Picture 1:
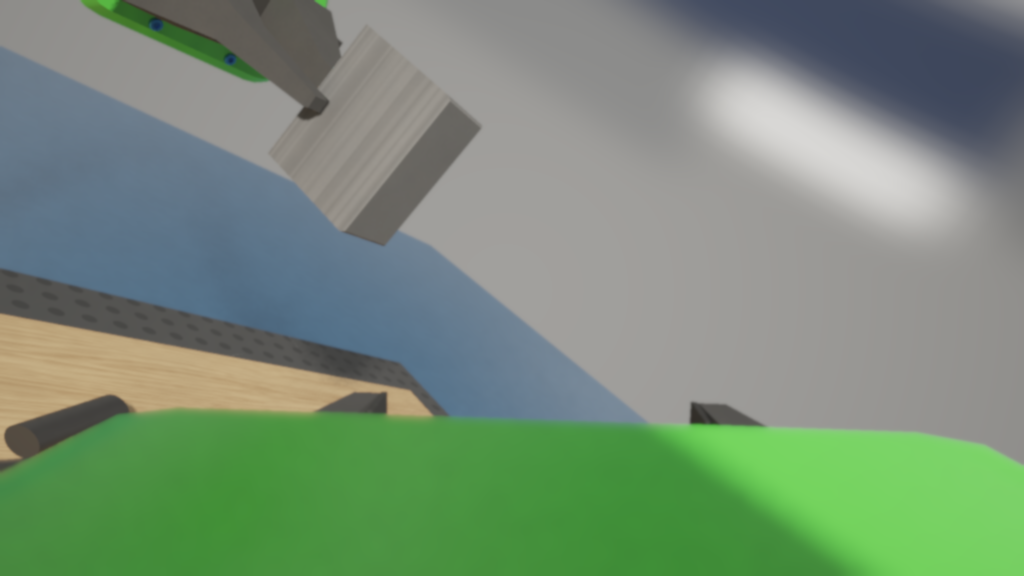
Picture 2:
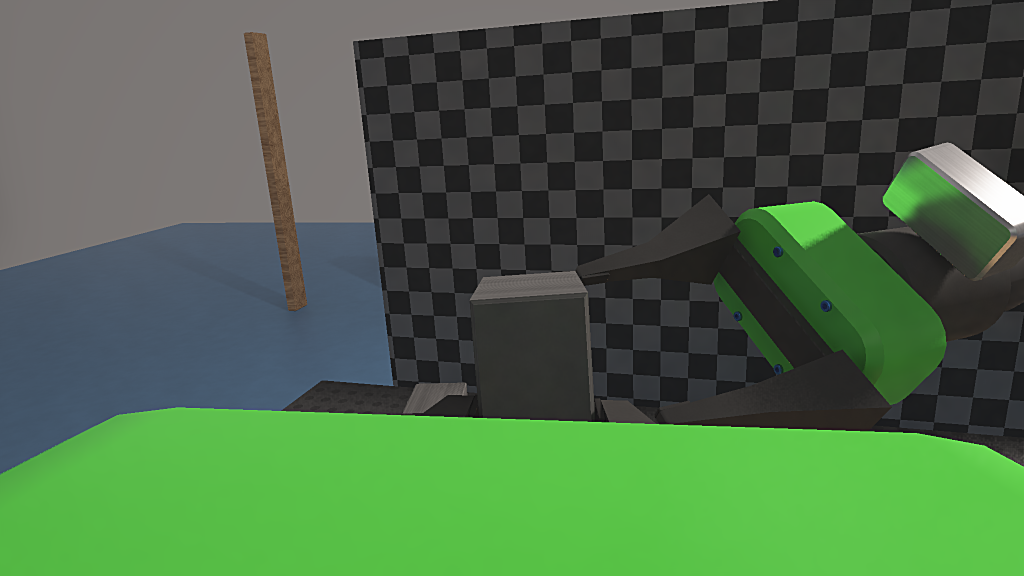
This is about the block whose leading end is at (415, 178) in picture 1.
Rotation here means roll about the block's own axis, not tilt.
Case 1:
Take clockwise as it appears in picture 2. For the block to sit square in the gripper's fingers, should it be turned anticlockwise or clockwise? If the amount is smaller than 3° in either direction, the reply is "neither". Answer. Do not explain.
Clockwise
